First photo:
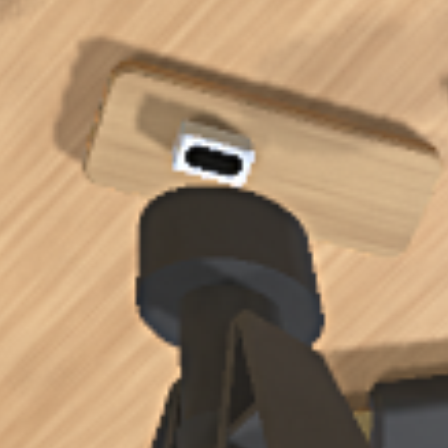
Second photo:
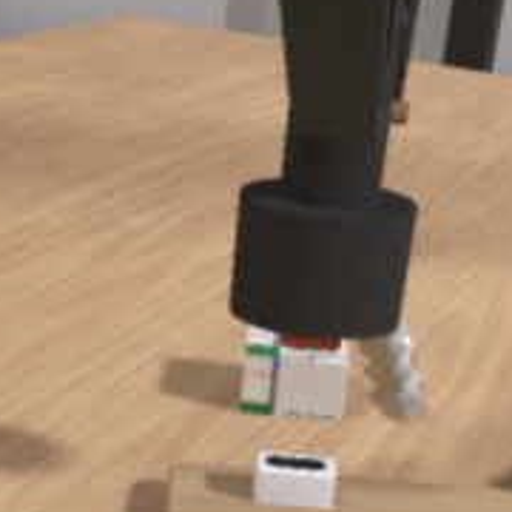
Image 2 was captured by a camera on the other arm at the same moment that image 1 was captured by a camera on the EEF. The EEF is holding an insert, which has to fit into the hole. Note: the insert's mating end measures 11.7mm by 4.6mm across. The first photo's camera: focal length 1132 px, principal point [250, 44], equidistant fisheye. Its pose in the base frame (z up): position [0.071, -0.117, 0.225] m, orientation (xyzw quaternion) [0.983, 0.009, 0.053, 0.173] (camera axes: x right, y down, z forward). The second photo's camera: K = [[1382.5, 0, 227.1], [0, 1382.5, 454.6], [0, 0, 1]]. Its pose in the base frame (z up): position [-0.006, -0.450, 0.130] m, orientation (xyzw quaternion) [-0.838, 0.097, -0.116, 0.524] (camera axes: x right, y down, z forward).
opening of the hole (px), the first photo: [213, 161]
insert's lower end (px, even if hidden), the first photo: [223, 218]
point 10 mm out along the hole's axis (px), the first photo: [217, 182]
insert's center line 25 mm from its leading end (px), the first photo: [230, 297]
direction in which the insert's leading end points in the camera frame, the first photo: [-0.07, -0.41, 0.91]
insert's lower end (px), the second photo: [310, 345]
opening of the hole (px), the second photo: [295, 463]
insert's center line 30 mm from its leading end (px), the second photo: [329, 195]
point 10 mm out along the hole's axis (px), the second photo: [301, 417]
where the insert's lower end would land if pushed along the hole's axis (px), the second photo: [295, 463]
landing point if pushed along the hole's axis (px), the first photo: [213, 161]

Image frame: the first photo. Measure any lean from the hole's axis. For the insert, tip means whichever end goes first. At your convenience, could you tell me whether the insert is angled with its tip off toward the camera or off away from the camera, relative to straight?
Toward

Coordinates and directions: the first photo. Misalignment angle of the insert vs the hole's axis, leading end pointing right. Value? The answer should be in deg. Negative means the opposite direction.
2

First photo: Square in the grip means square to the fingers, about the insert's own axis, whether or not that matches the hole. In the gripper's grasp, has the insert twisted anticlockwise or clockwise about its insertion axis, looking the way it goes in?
Anticlockwise

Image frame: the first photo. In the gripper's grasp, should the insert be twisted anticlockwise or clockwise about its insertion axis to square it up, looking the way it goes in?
Clockwise
